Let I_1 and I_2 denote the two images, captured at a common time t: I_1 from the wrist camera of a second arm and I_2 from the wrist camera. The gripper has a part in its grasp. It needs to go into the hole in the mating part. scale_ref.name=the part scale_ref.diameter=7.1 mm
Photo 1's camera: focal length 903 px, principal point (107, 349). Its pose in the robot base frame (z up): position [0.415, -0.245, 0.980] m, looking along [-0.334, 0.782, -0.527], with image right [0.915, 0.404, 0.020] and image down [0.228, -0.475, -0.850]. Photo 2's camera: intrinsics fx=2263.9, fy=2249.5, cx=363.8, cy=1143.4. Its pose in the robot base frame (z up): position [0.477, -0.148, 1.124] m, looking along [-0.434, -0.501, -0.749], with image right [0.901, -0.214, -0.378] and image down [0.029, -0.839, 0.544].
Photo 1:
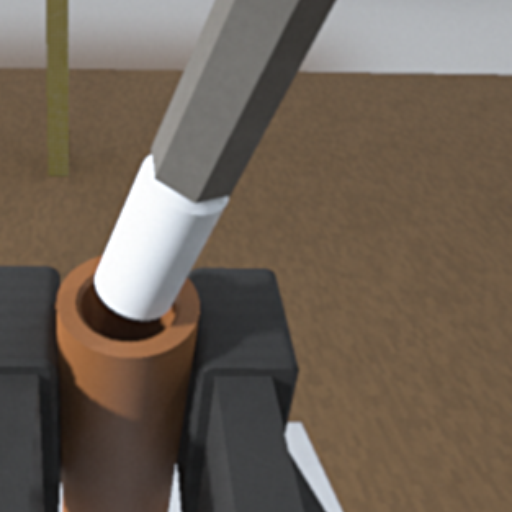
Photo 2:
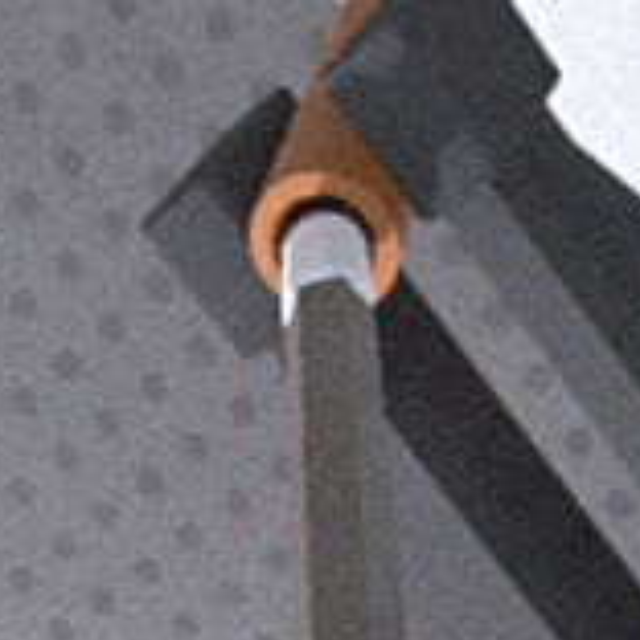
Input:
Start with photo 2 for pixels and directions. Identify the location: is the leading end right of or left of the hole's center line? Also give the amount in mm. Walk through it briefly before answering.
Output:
Leading end at (325, 253), hole at (324, 245)
Gap along the axis ≈ 1.1 mm
Pushed straight in, it lands at (327, 246)
Its miss has a component of 3.0 px right
Scale that way ≈ 12.05 px/mm
Offset = 3.0 / 12.05 = 0.2 mm
=> Right, 0.2 mm
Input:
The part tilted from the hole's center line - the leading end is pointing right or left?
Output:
Left
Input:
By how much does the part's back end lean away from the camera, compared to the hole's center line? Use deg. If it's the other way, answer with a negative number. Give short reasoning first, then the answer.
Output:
Leading end at (325, 253)
50 mm back along its center line: (342, 514)
If it were straight, that would be at (188, 615)
The difference has a component of 134.7 px towards the camera
At about 11.71 px/mm, that's 134.7 / 11.71 = 11.5 mm
Its back end leans asin(11.5 / 50) = 13° that way, so its leading end points away from the camera
=> -13
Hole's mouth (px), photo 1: (128, 302)
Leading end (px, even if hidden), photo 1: (131, 295)
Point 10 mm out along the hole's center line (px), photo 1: (133, 218)
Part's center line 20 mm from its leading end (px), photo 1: (218, 115)
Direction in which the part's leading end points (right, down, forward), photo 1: [-0.29, 0.60, 0.74]
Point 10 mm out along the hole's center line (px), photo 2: (301, 308)
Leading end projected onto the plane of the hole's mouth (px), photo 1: (130, 304)
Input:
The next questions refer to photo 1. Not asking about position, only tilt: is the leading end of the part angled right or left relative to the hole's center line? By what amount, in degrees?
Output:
Left, 16°
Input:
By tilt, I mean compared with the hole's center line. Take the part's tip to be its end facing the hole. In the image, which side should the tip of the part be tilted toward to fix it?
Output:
Right
